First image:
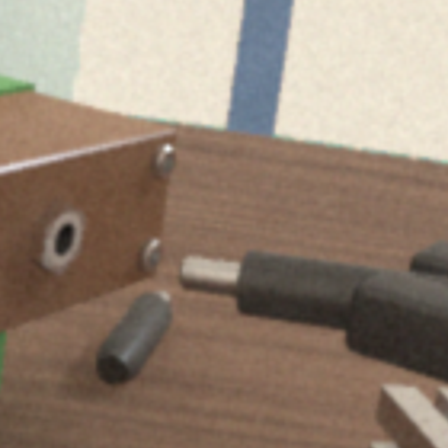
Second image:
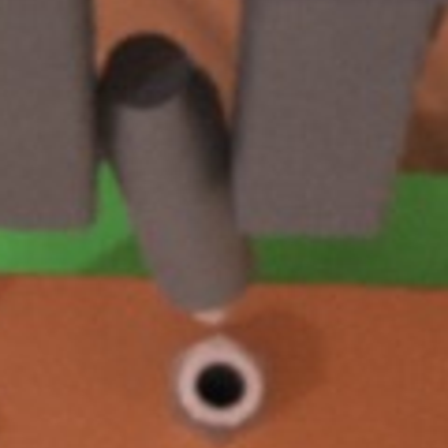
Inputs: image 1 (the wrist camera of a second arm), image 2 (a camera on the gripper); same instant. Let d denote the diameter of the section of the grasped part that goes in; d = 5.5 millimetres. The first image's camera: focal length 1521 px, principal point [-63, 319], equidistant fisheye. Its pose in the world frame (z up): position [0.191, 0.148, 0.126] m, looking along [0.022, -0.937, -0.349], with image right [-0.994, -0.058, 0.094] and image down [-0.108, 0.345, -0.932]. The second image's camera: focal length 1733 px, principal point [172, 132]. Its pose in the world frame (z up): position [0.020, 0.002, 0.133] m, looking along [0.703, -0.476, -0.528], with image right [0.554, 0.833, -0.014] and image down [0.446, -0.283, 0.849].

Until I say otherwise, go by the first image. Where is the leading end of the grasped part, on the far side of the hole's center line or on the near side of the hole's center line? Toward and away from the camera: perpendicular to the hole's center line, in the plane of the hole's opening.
far side
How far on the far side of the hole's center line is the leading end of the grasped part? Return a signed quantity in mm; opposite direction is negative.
2
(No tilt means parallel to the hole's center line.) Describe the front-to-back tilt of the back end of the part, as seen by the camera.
Leaning away from the camera
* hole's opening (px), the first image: [64, 239]
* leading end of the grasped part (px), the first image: [182, 272]
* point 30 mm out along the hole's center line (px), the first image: [217, 289]
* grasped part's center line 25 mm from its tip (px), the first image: [330, 294]
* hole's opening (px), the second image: [220, 385]
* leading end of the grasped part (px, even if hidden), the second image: [215, 300]
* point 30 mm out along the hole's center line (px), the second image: [241, 266]
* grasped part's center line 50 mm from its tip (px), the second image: [149, 83]
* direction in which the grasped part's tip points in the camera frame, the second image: [0.13, 0.43, 0.89]
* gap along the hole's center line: 22 mm
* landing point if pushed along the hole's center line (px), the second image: [201, 385]
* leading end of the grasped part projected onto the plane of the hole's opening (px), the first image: [71, 236]
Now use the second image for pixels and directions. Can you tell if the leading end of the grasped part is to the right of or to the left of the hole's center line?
left
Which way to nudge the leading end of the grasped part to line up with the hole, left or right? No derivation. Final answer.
right
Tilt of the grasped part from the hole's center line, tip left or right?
right
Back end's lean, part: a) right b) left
b
